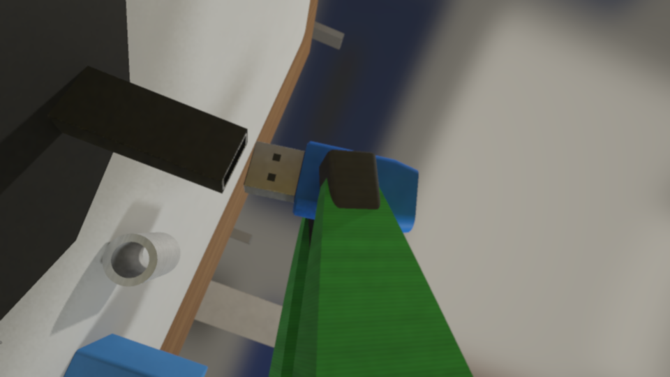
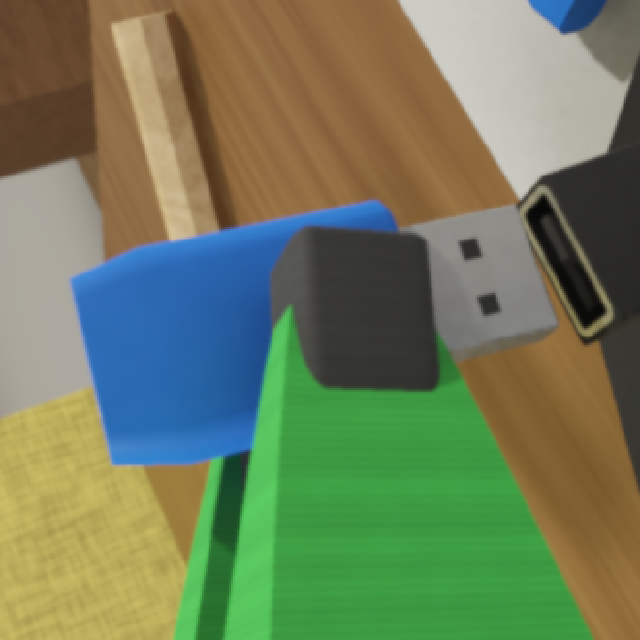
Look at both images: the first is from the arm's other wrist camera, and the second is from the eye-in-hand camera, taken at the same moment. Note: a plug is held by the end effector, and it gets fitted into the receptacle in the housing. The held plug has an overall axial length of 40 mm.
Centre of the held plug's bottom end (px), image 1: (250, 166)
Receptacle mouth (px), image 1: (234, 161)
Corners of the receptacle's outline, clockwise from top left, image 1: (245, 134), (245, 145), (224, 187), (223, 179)
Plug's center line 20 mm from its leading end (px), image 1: (333, 183)
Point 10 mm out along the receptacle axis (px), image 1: (274, 176)
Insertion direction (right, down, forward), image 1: [-0.93, -0.36, -0.07]
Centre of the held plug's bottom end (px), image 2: (530, 272)
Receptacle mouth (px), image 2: (564, 261)
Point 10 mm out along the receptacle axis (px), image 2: (473, 295)
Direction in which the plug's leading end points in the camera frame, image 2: [0.95, -0.22, 0.22]
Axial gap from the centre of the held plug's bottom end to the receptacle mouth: 3.8 mm
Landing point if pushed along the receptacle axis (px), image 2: (563, 260)
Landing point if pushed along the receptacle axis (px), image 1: (235, 160)

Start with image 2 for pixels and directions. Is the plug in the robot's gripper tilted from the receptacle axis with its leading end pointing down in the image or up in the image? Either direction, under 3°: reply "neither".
Down

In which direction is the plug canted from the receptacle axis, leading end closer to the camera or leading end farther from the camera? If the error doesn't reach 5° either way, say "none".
Closer

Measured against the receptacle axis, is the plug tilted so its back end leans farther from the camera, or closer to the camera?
Farther

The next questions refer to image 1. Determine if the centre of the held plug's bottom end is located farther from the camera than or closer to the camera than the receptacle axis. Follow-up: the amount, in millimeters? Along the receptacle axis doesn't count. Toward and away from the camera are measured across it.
0.0 mm
